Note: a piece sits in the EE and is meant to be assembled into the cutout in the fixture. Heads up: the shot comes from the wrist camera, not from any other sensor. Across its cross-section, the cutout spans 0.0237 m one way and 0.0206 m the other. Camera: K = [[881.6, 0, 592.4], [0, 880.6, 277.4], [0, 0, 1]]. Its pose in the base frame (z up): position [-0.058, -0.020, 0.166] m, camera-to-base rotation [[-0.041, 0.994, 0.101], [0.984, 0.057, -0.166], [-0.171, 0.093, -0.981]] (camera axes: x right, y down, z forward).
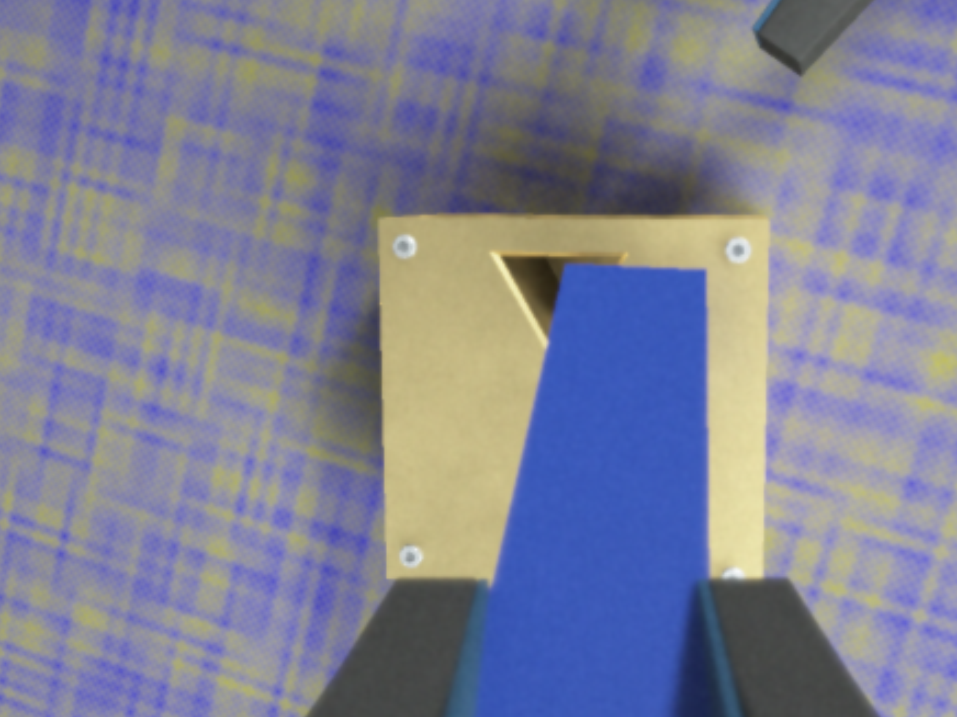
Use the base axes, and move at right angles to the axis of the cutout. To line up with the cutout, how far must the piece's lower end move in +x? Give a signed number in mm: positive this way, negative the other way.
1.5

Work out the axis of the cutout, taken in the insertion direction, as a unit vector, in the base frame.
[0.00, 0.00, -1.00]

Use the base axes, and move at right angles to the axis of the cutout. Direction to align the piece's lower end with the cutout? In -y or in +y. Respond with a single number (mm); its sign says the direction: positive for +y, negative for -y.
-16.5

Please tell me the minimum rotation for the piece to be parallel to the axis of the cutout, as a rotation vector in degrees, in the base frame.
[4, -29, 0]

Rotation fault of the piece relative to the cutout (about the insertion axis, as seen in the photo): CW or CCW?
CW

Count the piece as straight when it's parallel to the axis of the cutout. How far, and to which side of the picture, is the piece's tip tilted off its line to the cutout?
3° to the left

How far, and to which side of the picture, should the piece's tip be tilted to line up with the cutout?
3° to the right

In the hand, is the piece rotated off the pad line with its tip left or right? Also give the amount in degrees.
6° right

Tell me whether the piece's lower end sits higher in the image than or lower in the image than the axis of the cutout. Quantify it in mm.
0.8 mm higher

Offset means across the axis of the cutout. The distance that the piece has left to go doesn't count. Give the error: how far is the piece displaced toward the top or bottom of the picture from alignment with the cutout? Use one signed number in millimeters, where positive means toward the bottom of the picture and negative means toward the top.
-0.8 mm

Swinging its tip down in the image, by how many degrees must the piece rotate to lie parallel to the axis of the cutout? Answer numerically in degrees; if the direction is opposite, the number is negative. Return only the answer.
29

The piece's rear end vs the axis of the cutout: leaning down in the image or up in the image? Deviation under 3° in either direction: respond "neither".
down
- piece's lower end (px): [635, 299]
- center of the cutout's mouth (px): [558, 292]
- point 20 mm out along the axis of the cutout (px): [533, 305]

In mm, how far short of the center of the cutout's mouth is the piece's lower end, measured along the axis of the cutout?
Can't tell exactly from nearly end-on: roughly 2 to 19 mm. A side view would settle it.
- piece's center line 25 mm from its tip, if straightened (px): [613, 320]
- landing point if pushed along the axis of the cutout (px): [645, 289]
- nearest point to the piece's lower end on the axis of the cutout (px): [539, 302]
